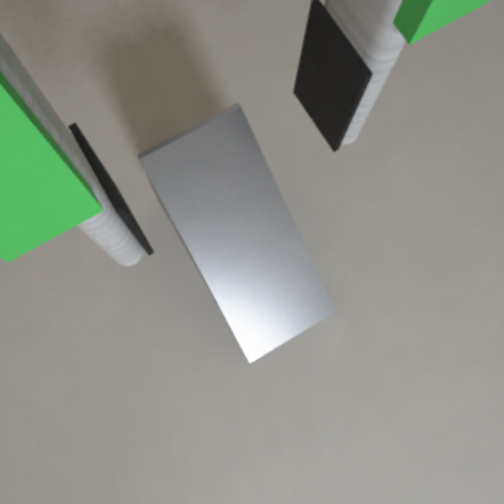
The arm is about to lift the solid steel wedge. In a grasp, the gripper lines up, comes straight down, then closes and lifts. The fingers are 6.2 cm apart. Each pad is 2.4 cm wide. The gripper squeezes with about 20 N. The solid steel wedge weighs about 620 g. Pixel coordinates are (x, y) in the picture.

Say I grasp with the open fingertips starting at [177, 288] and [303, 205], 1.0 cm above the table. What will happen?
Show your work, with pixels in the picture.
Way in: clear.
The fingers overlap it by 2.2 cm from their tips.
Width at the pads: 4.2 cm
Once gripped, the pads press on it head-on.
Weight: about 620 g
Center of mass: [229, 220], 1.0 cm horizontally from the middle of where it's gripped
The pads can hold that.
Answer: It's held firmly, and lifts cleanly.
